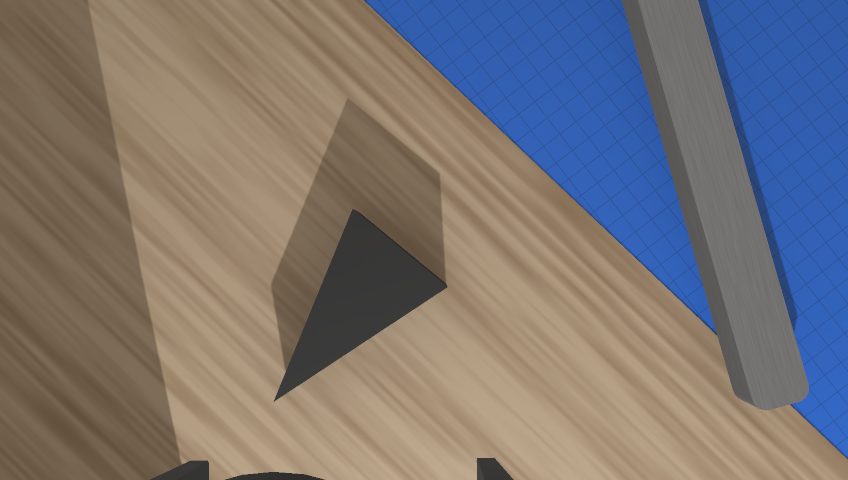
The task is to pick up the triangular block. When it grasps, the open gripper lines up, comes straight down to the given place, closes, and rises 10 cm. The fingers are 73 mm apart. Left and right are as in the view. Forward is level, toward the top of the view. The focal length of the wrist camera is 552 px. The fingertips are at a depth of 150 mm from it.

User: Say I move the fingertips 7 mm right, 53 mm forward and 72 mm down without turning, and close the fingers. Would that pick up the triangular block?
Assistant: Yes

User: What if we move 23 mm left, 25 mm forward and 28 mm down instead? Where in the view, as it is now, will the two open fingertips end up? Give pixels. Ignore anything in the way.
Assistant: (173, 362) and (397, 360)

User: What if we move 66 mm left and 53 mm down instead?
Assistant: (88, 417) and (285, 415)

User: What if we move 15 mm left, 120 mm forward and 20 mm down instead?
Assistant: (188, 65) and (421, 61)

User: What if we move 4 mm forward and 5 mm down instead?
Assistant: (216, 455) and (475, 453)

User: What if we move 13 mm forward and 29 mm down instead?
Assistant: (244, 399) and (469, 396)

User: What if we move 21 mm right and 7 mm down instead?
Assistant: (291, 468) and (548, 465)
